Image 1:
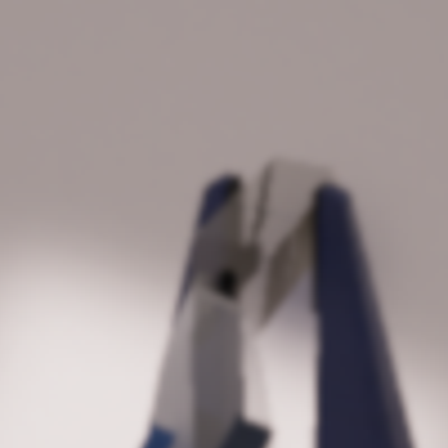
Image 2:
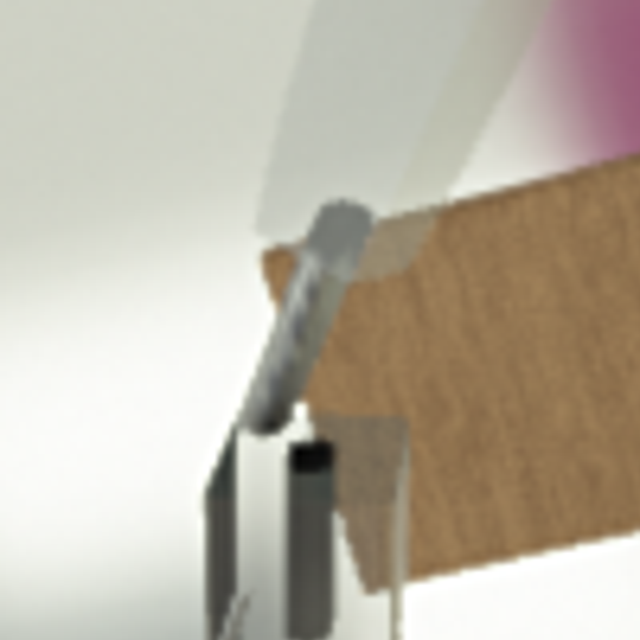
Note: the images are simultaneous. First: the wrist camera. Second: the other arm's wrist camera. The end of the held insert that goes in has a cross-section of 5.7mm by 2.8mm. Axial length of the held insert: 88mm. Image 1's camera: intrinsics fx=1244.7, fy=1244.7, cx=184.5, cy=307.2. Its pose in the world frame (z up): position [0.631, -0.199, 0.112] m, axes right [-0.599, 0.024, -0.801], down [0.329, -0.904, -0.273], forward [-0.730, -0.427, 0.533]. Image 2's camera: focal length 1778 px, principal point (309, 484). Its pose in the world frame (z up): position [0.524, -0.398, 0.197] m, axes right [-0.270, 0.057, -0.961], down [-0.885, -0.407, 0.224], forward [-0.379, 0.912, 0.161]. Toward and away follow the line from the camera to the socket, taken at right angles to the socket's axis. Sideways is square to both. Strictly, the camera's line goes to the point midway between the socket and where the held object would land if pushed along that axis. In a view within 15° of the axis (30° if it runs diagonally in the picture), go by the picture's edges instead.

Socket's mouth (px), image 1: (226, 286)
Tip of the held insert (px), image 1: (201, 287)
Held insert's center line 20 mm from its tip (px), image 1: (203, 340)
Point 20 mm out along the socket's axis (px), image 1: (182, 336)
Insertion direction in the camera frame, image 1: [0.36, -0.39, 0.85]
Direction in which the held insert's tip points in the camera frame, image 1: [0.00, -0.41, 0.91]
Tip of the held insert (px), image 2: (261, 424)
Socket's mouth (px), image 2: (310, 455)
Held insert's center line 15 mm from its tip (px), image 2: (339, 232)
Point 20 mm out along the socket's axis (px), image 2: (311, 177)
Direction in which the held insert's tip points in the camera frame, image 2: [-0.36, 0.85, 0.38]
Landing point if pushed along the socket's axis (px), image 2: (261, 453)
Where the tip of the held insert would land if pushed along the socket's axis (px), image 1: (206, 282)
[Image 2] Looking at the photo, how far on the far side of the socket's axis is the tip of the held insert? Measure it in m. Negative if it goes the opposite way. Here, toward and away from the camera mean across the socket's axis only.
0.0004
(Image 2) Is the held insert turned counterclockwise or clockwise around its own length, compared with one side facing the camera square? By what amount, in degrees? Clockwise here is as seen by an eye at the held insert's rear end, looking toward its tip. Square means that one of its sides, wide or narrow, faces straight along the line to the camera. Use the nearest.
Can't tell exactly from this view: probably between 34° clockwise and 3° counterclockwise. I'd look again from closer, or from another side.
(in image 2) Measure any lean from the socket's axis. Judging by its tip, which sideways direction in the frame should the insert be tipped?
Right
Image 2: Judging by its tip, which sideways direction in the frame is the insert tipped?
Left
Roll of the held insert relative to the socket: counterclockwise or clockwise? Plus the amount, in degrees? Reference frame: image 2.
Unclear from this view: probably between 45° clockwise and 12° clockwise. A closer look or another angle would help.
